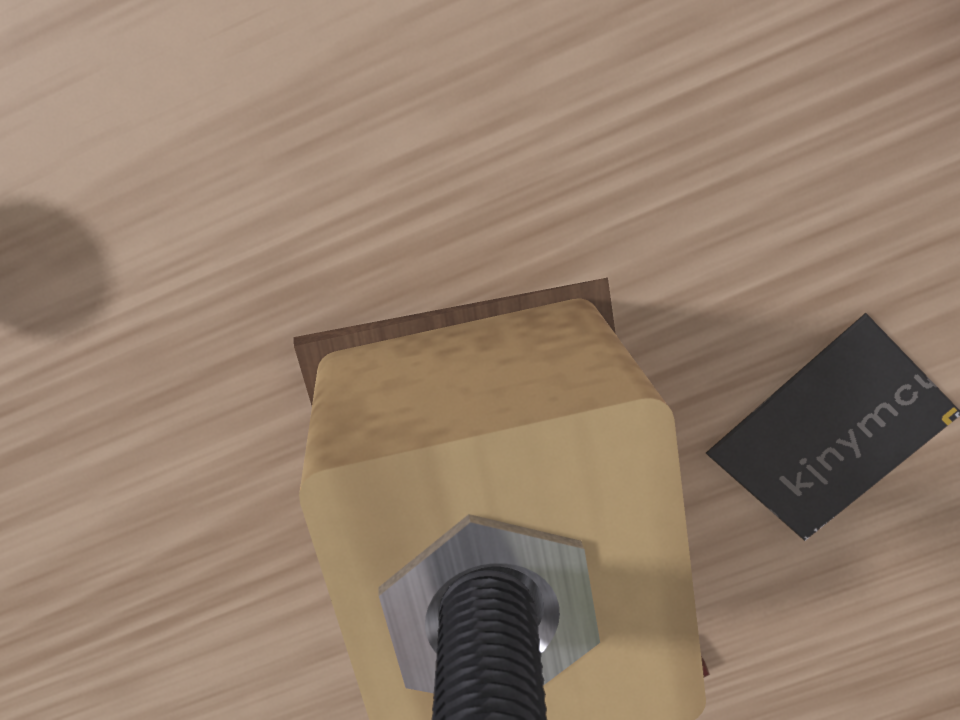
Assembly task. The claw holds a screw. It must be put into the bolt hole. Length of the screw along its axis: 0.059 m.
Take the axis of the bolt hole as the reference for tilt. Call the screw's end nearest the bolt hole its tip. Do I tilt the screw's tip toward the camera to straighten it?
Yes.
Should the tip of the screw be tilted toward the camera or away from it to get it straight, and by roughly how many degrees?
Toward the camera, 2°
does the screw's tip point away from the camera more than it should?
yes
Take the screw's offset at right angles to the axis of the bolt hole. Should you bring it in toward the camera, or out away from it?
Out away from it
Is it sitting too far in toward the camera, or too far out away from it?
Too far in toward the camera
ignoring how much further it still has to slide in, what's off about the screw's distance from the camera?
it's too close
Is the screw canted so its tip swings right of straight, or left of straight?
Right
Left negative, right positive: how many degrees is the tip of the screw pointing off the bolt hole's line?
6°
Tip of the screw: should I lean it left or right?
Left.
